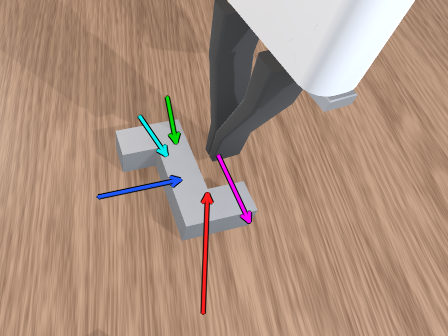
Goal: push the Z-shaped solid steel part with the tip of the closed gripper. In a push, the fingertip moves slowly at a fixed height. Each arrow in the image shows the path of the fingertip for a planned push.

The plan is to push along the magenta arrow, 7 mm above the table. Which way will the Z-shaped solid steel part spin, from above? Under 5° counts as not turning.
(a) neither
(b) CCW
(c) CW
c
